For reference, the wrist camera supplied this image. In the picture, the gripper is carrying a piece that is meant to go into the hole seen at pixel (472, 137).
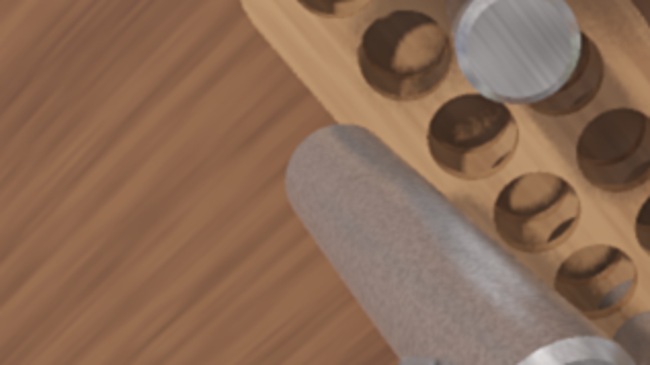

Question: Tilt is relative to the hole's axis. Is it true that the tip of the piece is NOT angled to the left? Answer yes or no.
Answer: no
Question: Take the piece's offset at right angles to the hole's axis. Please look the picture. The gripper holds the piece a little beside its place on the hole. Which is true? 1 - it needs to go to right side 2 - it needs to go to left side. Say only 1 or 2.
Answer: 1
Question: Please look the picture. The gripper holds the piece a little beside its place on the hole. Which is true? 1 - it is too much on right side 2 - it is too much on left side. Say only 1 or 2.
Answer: 2
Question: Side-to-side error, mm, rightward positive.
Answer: -31 mm
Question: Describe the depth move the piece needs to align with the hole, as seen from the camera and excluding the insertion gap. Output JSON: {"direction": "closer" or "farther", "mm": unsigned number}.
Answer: {"direction": "farther", "mm": 8}
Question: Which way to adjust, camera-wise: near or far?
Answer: Far.
